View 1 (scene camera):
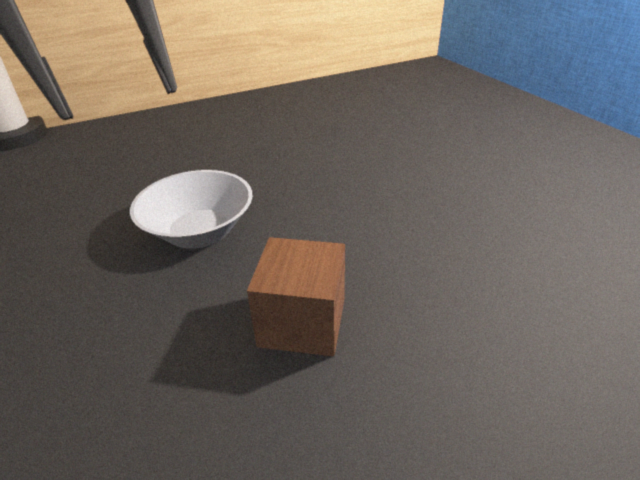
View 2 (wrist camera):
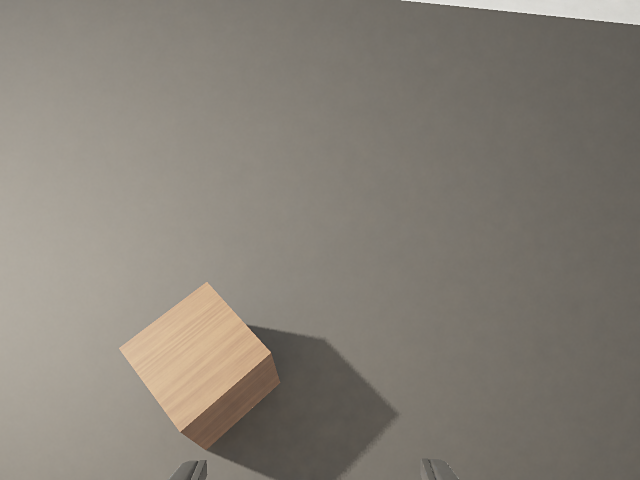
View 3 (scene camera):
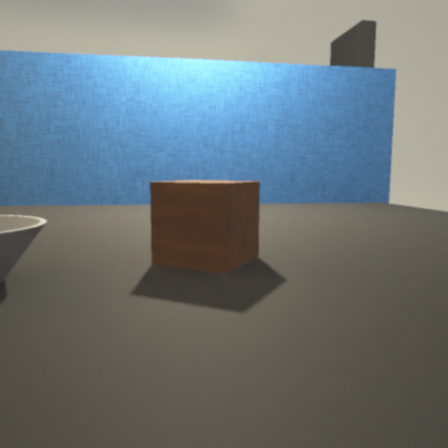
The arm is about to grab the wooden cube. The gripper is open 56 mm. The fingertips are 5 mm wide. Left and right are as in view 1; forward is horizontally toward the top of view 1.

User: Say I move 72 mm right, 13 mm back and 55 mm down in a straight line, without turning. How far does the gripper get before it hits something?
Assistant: All the way
